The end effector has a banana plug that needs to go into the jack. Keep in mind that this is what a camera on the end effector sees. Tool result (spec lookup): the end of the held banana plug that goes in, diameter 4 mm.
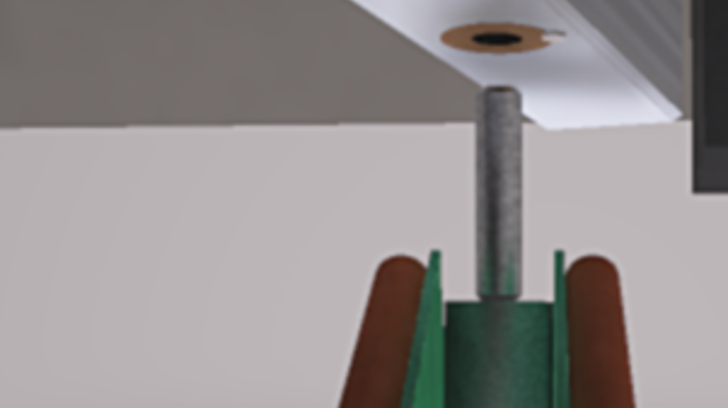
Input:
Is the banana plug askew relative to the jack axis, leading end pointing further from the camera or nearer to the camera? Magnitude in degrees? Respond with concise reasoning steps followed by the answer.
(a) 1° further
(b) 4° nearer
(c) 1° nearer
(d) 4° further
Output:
If it were straight, the banana plug would be seen about 77° from end-on
It's seen about 81° from end-on
Its rear end leans 81 - 77 = 4° further from the camera, so its leading end points nearer to the camera
=> b

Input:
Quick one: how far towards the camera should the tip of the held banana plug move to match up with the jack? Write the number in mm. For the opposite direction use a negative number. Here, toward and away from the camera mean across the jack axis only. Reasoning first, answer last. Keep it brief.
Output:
Leading end at (499, 88), jack at (497, 38)
Gap along the axis ≈ 3.7 mm
Pushed straight in, it lands at (499, 45)
Its miss has a component of 6.4 px further from the camera
Scale that way ≈ 3.16 px/mm
Offset = 6.4 / 3.16 = 2.0 mm
=> +2.0

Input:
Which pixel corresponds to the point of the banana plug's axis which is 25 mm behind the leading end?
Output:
(498, 384)

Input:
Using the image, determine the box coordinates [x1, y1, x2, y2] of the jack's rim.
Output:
[471, 31, 522, 45]

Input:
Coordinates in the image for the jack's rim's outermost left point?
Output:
(471, 38)

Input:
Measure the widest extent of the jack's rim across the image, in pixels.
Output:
51 px

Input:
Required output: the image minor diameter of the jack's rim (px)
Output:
14 px

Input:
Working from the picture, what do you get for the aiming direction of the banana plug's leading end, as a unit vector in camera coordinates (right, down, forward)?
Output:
[0.00, -1.00, -0.04]

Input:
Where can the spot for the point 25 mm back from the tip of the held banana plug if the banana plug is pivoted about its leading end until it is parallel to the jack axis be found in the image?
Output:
(498, 384)
